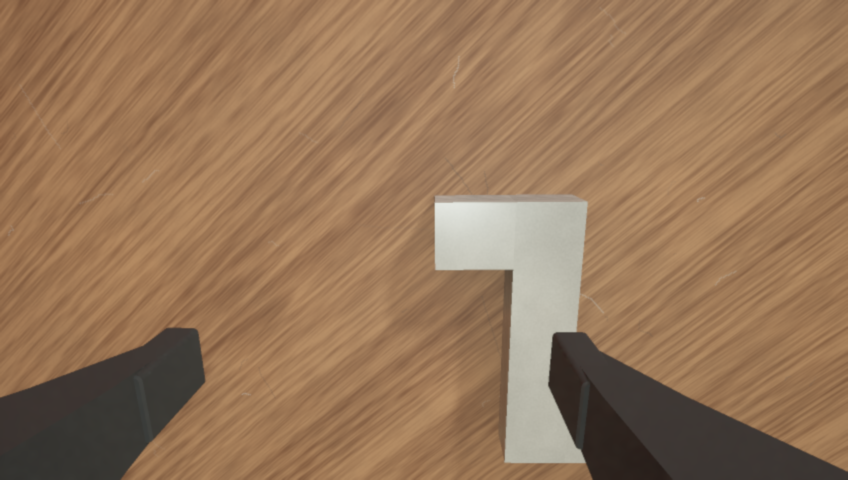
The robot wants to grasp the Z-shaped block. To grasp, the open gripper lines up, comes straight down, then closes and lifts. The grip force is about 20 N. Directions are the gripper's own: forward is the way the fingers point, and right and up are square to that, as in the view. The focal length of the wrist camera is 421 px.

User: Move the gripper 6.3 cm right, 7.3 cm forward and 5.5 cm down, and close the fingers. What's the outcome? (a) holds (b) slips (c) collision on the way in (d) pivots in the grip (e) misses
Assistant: a

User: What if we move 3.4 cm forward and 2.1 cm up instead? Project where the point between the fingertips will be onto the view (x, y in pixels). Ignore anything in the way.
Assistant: [386, 249]

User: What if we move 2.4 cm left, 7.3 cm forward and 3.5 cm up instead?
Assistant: [339, 191]
